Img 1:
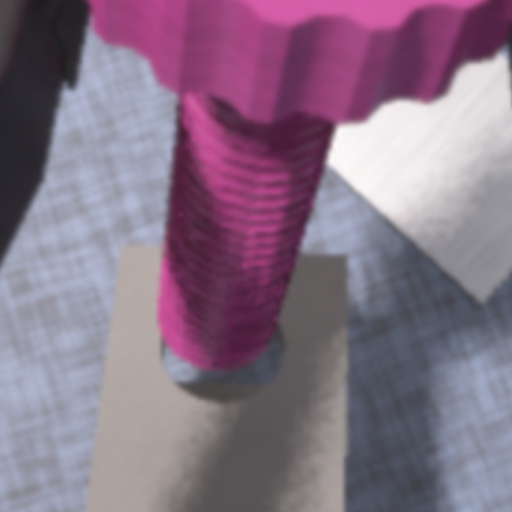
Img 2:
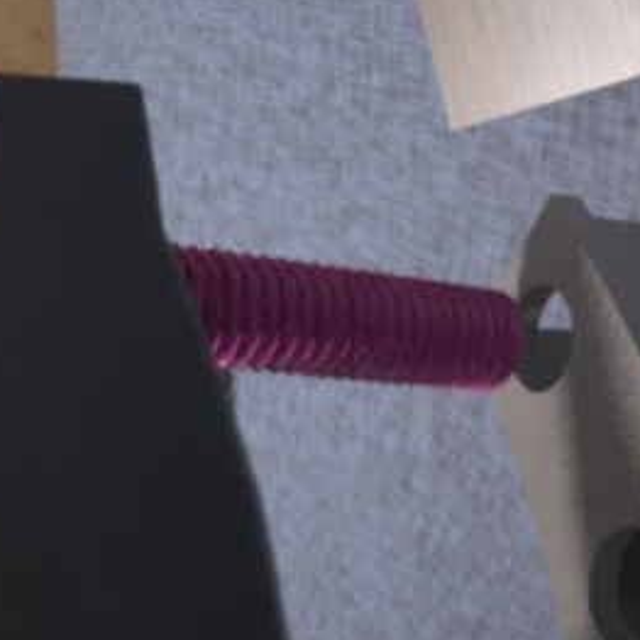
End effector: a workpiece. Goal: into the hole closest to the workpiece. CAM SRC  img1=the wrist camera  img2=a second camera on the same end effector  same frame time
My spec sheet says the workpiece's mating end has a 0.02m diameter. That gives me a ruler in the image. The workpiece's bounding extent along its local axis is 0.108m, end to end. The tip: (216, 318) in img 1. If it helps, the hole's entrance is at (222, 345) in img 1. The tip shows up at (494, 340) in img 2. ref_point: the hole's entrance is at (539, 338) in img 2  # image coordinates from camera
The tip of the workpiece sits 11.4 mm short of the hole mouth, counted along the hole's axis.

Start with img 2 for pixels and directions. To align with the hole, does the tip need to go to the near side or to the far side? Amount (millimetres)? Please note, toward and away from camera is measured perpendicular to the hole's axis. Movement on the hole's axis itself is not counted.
0.6 mm to the near side
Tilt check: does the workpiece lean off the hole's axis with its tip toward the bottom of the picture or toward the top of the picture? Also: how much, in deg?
4° down
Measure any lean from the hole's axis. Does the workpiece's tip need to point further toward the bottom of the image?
No
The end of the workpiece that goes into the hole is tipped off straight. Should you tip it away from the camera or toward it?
toward
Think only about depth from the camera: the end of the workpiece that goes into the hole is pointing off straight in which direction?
Away from the camera
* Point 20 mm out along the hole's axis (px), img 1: (220, 296)
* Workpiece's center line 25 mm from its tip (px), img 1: (230, 250)
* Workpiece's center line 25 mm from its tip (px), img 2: (393, 329)
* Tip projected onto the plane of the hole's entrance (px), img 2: (537, 341)
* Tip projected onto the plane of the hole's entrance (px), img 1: (217, 345)
